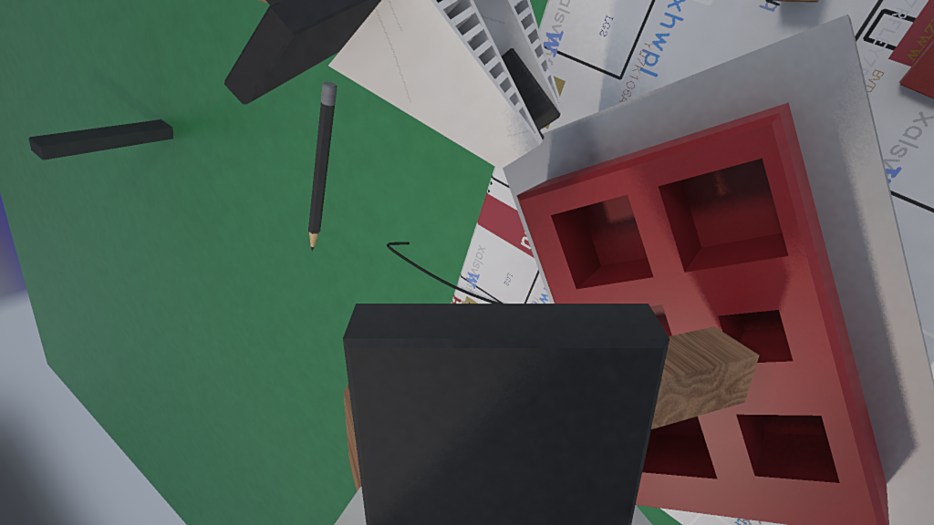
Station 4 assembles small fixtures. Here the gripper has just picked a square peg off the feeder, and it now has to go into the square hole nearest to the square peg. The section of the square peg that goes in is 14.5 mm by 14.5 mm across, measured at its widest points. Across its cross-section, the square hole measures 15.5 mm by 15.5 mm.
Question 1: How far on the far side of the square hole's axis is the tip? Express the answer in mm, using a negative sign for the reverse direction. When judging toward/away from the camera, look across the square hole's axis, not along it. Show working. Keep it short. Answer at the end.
Tip at [729, 363], square hole at [754, 338]
Gap along the axis ≈ 14.8 mm
Pushed straight in, it lands at [738, 338]
Its miss has a component of 5.3 px to the far side
Scale that way ≈ 3.1 px/mm
Offset = 5.3 / 3.1 = 1.7 mm
=> 1.7

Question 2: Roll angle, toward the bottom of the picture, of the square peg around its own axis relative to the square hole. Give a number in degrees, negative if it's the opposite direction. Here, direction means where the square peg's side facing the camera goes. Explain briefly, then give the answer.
Across its tip, its midline runs from [723, 386] to [735, 340]
Matched to the square hole, that would run from [732, 390] to [725, 336]
So it's rolled about 25° toward the bottom of the picture
=> 25

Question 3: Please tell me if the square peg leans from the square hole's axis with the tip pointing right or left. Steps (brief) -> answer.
Tip at [729, 363]
50 mm back along its center line: [565, 404]
If it were straight, that would be at [681, 490]
The difference has a component of 142.9 px left
At about 5.05 px/mm, that's 142.9 / 5.05 = 28.3 mm
Its rear end leans asin(28.3 / 50) = 34° that way, so its tip points right
=> Right

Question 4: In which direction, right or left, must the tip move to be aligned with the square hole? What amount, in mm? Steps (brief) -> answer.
Tip at [729, 363], square hole at [754, 338]
Gap along the axis ≈ 14.8 mm
Pushed straight in, it lands at [738, 338]
Its miss has a component of 14.8 px left
Scale that way ≈ 4.04 px/mm
Offset = 14.8 / 4.04 = 3.7 mm
=> Right, 3.7 mm

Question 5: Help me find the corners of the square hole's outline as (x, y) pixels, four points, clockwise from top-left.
[717, 315], [778, 309], [793, 361], [732, 364]

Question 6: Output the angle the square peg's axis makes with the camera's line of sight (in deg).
46 degrees

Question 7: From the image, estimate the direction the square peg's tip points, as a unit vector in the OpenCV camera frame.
[0.93, -0.12, 0.34]

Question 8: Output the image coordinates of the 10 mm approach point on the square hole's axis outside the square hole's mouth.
[749, 354]

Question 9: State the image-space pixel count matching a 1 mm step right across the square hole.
4.1

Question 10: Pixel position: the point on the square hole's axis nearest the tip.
[746, 363]
